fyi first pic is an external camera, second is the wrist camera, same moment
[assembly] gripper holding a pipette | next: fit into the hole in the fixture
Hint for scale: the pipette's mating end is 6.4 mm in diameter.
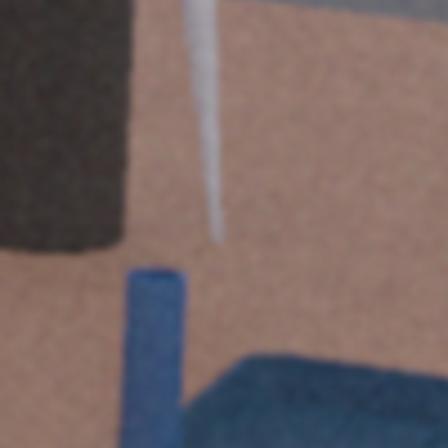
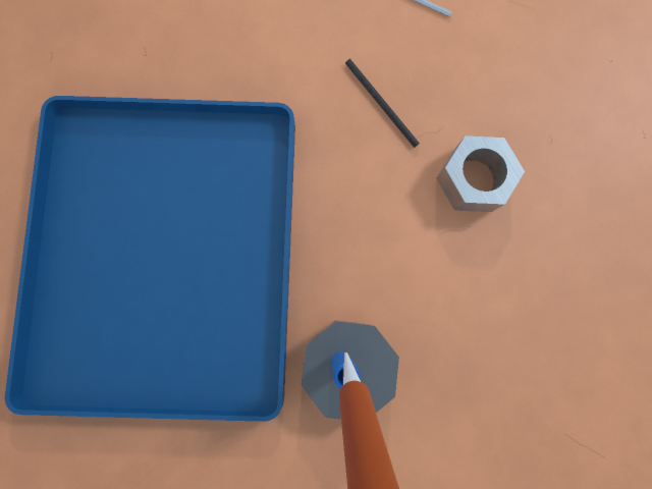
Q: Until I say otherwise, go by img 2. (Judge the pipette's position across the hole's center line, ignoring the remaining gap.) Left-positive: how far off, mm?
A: 0.7 mm
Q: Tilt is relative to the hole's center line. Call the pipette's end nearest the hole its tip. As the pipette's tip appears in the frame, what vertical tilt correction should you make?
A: Tip tilted down
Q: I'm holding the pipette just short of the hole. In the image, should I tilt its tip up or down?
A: Down
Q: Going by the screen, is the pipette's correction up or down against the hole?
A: The correction is down on the screen.
